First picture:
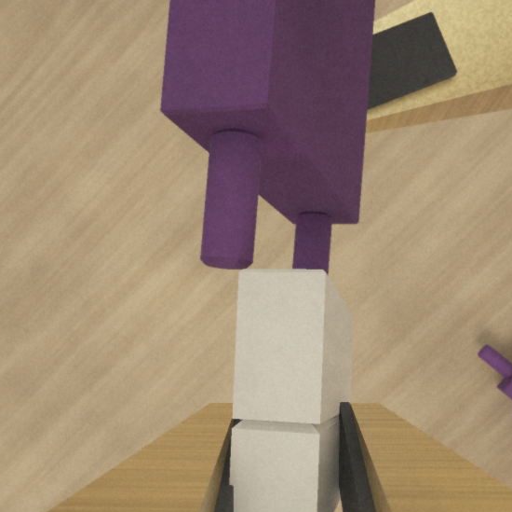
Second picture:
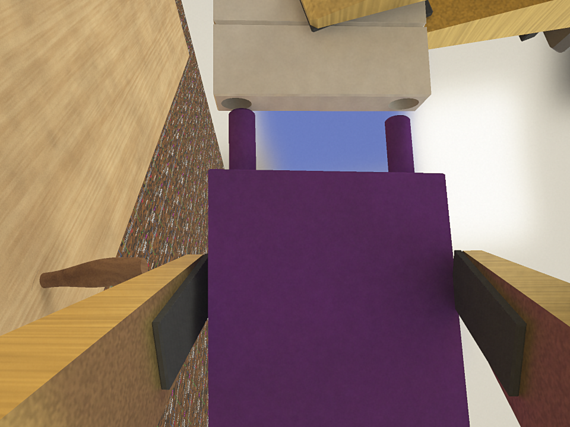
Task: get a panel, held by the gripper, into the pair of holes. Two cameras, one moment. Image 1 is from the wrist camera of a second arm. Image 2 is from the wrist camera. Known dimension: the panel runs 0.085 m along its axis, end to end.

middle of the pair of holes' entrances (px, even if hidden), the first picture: (309, 296)
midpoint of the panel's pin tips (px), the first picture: (274, 288)
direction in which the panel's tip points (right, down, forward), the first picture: [-0.08, 1.00, -0.04]
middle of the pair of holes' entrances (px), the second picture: (321, 104)
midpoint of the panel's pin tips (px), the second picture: (322, 115)
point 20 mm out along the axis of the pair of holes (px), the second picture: (323, 187)
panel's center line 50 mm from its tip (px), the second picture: (332, 324)
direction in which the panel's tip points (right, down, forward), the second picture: [-0.03, -0.99, 0.17]
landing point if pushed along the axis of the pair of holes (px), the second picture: (322, 111)
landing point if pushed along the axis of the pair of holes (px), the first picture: (274, 295)

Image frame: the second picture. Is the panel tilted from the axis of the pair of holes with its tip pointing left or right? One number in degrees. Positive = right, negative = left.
-1

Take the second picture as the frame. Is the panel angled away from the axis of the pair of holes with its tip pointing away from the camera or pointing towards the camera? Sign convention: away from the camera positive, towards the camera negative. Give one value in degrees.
2

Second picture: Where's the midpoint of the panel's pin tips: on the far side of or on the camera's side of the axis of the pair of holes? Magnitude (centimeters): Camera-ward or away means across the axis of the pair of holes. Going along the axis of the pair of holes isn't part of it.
far side, 0.51 cm

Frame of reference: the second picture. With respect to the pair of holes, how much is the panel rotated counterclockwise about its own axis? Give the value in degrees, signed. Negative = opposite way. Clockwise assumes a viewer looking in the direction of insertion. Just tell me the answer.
-7

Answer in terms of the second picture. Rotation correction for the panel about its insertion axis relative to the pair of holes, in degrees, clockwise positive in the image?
-7

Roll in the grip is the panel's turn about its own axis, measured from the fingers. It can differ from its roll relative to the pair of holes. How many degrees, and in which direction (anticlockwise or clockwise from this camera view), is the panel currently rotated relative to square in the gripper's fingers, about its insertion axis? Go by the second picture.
16°, clockwise

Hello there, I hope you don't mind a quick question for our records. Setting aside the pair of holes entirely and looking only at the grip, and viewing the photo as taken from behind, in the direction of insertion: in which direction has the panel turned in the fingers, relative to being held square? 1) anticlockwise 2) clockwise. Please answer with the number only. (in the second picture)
2
